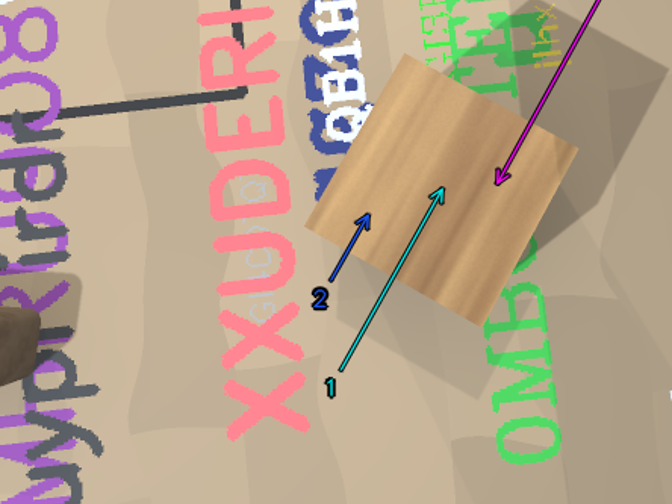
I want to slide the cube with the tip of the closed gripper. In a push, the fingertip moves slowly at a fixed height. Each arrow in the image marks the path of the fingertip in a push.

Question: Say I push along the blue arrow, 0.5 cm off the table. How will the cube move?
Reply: It slides, and turns clockwise by about 10° (seen from above).
